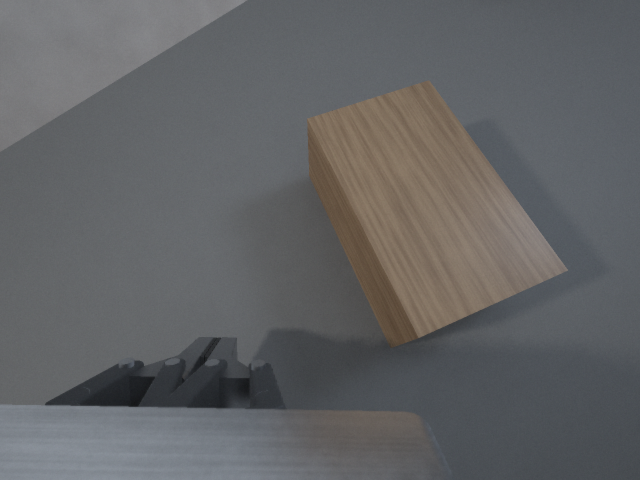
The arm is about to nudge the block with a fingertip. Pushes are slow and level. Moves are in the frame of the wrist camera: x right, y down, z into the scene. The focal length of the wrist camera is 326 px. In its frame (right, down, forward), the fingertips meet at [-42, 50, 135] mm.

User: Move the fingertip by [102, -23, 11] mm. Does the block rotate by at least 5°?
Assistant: Yes

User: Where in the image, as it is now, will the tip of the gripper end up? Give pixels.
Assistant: [455, 299]

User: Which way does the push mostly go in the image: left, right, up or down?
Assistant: right

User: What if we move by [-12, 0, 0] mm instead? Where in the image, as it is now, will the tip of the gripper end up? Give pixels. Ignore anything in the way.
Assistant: [189, 360]

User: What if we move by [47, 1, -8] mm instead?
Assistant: [333, 369]

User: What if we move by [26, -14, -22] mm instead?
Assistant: [273, 344]

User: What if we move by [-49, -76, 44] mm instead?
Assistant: [153, 192]

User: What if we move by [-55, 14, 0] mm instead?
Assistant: [85, 394]
